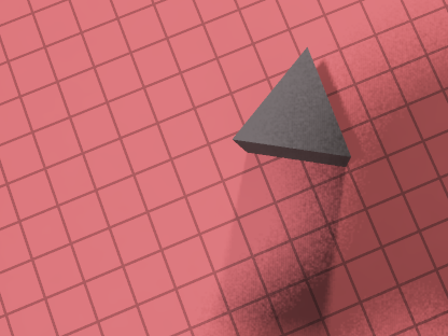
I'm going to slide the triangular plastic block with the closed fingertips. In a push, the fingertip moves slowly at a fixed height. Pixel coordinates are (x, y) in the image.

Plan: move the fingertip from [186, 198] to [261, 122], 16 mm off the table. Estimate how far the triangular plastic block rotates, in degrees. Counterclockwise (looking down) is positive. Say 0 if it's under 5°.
-35
